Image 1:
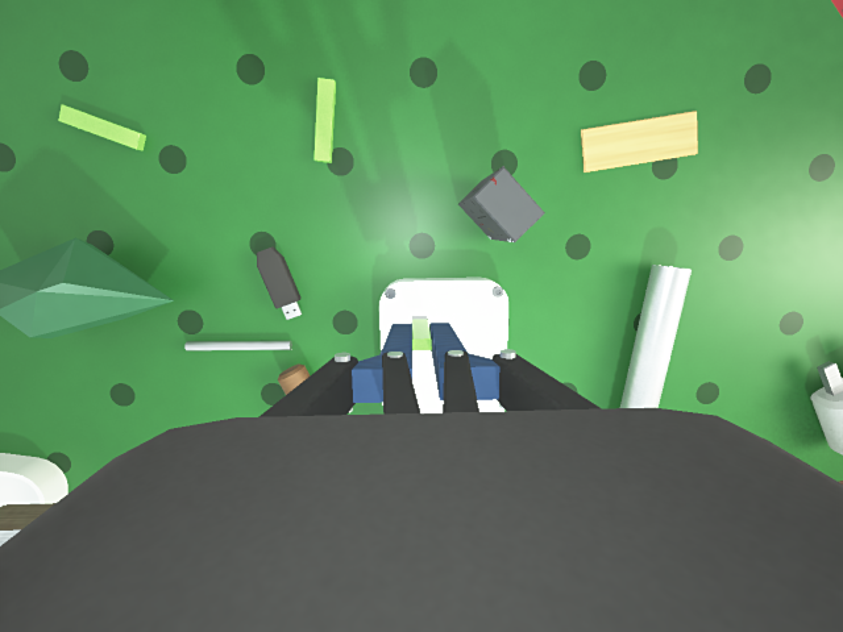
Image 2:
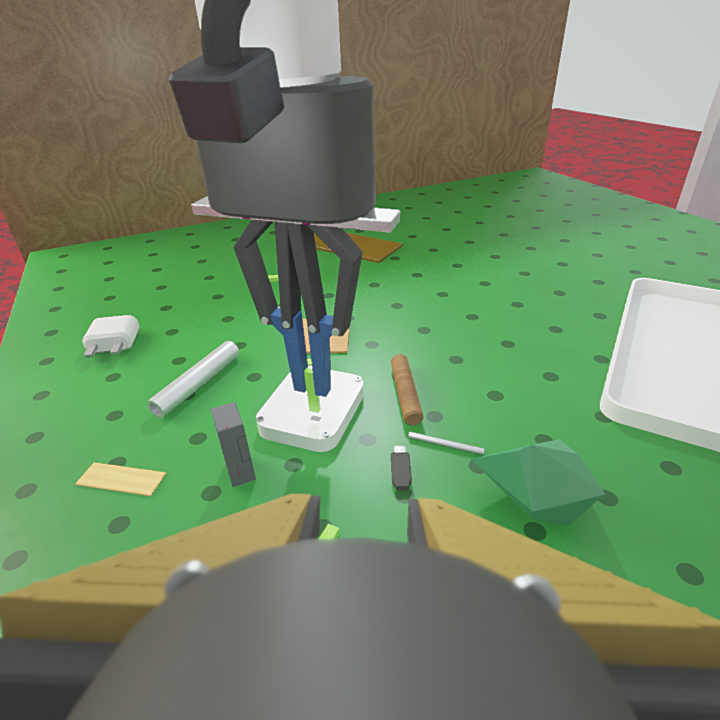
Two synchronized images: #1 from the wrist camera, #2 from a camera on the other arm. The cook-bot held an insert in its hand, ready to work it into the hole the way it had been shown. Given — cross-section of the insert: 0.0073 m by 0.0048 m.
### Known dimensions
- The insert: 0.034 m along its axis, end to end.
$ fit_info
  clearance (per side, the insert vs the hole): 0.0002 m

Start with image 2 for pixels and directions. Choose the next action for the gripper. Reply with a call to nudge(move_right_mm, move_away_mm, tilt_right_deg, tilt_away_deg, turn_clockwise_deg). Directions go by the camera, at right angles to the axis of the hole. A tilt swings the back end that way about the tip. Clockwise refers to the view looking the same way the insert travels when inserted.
nudge(-0.1, -0.2, 0, 0, 0)
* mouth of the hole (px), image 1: [419, 320]
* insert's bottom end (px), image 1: [420, 324]
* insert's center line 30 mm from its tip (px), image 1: [421, 341]
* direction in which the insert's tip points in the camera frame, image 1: [-0.03, -0.21, 0.98]
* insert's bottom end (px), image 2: [315, 410]
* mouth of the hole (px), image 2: [315, 418]
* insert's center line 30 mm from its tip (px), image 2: [311, 375]
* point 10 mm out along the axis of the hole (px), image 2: [314, 407]
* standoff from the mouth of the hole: 7.5 mm
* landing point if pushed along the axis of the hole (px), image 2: [315, 418]
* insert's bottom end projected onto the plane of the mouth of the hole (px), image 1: [419, 320]
